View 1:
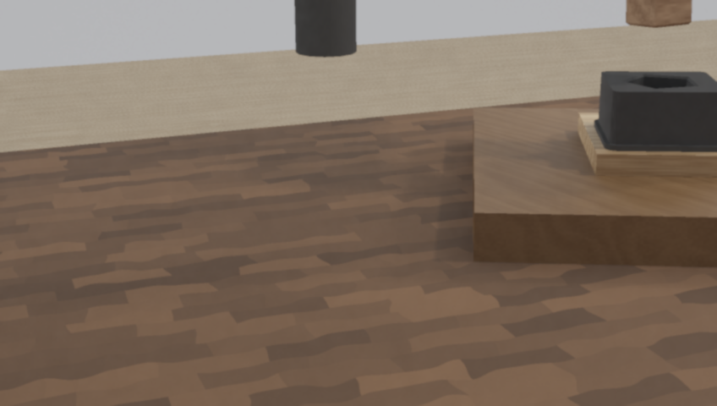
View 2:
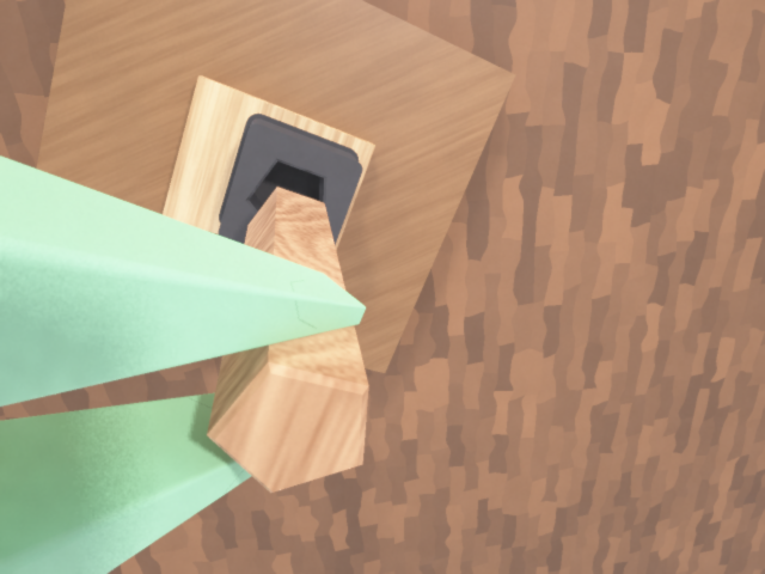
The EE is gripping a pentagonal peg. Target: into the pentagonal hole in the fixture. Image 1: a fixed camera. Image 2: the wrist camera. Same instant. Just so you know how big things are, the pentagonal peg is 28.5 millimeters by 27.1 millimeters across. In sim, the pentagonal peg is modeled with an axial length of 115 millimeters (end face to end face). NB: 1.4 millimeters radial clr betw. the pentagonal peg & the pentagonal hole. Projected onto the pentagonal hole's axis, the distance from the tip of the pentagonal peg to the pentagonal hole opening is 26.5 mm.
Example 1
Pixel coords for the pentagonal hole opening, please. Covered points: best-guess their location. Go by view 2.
[290, 201]

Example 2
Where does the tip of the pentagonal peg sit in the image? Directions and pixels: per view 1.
[659, 23]

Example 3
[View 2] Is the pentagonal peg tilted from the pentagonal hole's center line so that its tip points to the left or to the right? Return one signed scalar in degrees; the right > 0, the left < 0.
+1

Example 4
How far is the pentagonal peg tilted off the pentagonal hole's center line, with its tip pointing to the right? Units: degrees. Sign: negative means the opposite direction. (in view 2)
+1

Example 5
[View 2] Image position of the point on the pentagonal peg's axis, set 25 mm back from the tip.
[291, 249]

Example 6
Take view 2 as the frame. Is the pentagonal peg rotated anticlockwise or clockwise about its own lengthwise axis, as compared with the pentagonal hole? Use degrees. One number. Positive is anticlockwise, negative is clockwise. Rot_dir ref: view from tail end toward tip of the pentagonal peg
0

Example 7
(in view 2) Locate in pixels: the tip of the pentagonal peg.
[290, 224]

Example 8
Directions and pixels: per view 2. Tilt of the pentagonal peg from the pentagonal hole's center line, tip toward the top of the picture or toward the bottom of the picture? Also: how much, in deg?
3 degrees up

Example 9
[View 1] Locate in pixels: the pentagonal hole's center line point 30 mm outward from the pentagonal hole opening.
[666, 15]

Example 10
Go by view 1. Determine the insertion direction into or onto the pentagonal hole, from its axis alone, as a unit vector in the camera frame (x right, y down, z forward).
[0.02, 0.95, 0.32]

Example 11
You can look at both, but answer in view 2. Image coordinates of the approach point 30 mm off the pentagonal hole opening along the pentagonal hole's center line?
[293, 220]

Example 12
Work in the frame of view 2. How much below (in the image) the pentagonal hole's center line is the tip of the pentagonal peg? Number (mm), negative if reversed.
+2.6

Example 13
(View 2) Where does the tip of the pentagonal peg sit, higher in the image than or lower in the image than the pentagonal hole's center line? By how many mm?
2.6 mm lower

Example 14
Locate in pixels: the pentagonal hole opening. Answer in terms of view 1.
[661, 81]

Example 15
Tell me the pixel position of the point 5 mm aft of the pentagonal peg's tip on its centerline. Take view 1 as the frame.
[659, 12]

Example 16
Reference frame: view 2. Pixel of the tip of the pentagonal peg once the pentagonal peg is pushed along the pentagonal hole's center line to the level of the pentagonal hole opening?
[288, 207]

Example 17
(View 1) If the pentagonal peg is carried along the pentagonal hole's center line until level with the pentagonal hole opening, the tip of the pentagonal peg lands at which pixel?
[655, 81]

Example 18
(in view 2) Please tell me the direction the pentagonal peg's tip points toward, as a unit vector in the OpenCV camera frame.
[-0.17, -0.43, 0.89]
